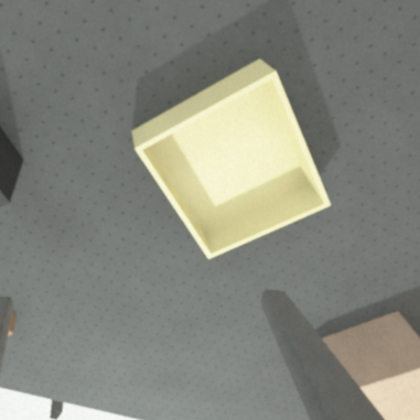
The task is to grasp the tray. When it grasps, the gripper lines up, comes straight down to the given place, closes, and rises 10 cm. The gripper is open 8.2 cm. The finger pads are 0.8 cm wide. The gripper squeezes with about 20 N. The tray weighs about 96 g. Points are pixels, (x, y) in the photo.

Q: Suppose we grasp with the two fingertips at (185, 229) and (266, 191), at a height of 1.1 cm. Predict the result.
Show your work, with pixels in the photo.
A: Way in: clear.
The fingers overlap it by 2.1 cm from their tips.
Width at the pads: 0.4 cm
Once gripped, the pads press on it head-on.
Weight: about 96 g
Center of mass: (229, 164), 7.1 cm horizontally from the middle of where it's gripped
The pads can hold that.
Answer: It's held firmly, and lifts cleanly.
